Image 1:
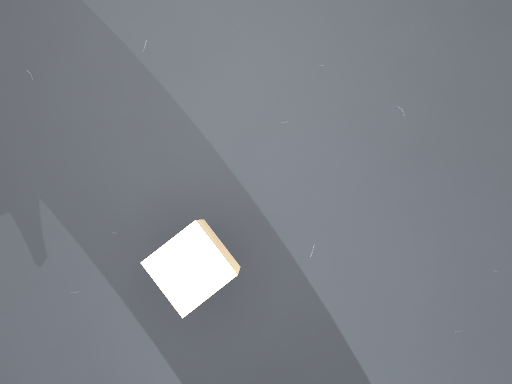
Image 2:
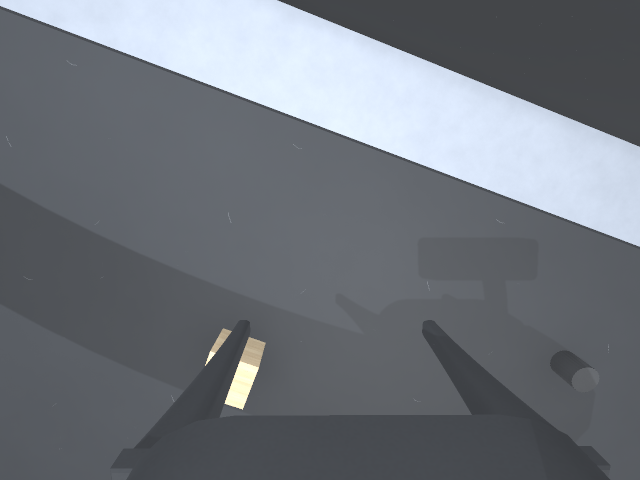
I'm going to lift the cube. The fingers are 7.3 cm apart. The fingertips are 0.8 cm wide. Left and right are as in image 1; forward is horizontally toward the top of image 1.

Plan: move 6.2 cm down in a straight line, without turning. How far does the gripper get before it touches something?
All the way
